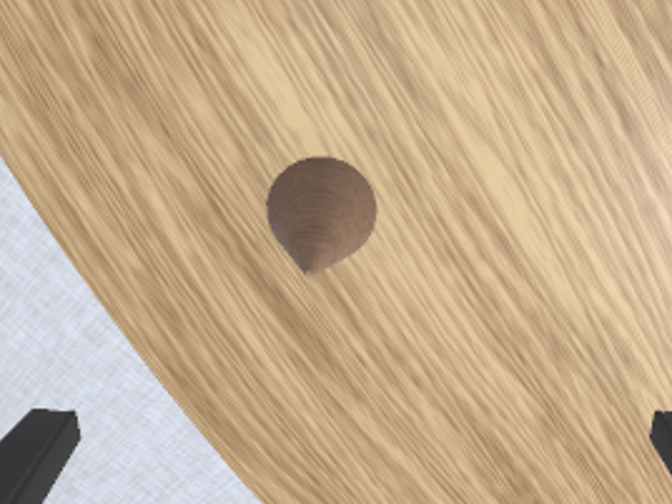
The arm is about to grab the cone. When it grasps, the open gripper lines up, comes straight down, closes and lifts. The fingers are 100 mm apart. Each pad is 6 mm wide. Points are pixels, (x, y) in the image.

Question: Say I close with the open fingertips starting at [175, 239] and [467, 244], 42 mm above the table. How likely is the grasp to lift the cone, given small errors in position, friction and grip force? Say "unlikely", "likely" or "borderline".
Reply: likely
